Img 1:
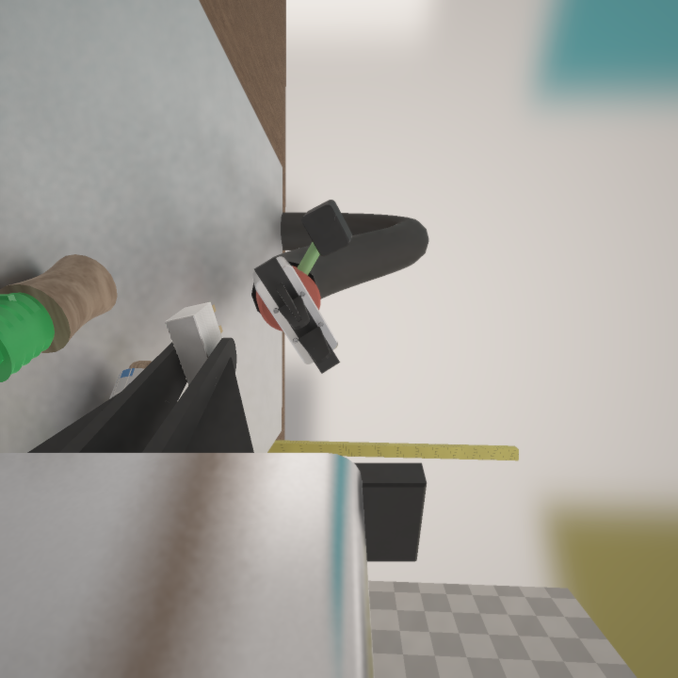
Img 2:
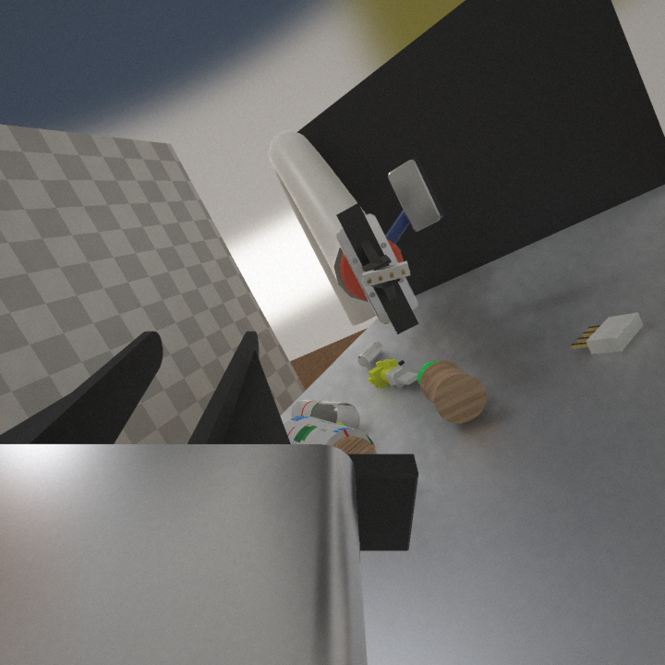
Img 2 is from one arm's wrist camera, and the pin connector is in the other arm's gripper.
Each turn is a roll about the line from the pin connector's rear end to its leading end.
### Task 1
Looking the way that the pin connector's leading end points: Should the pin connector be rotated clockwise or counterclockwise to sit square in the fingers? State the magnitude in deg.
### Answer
12 degrees clockwise
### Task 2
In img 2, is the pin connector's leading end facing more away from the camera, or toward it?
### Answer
Toward
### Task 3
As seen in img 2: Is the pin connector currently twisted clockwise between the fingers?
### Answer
Yes
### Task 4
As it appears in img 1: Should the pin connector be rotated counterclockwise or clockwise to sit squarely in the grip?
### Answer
Clockwise
